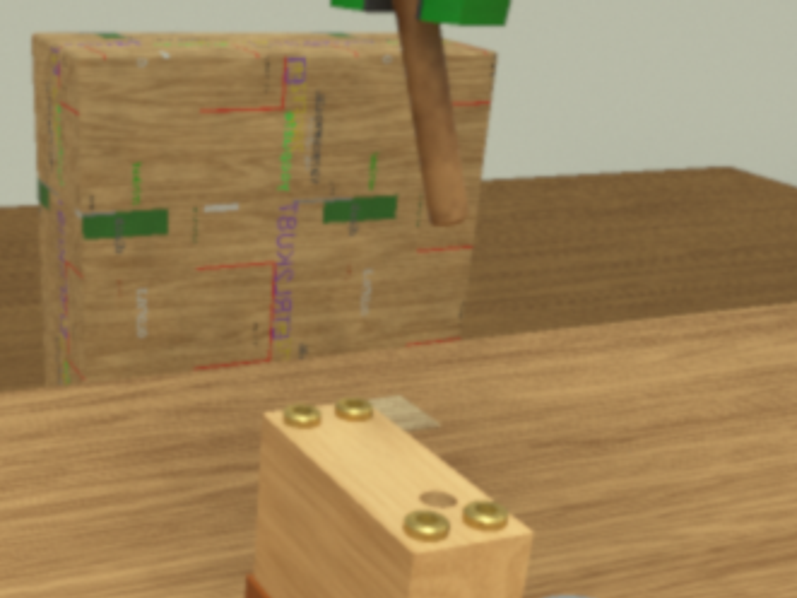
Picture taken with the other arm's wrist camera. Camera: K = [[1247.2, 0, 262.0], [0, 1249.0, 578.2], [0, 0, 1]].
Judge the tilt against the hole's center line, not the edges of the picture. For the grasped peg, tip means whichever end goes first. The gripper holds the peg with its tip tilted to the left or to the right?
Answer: The tip is tilted to the right.
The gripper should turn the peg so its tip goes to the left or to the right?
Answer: So the tip goes to the left.
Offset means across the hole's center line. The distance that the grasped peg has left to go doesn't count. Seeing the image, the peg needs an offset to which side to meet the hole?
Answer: The right
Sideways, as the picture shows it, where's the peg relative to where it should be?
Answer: Too far left
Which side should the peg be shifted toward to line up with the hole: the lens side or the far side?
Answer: the lens side
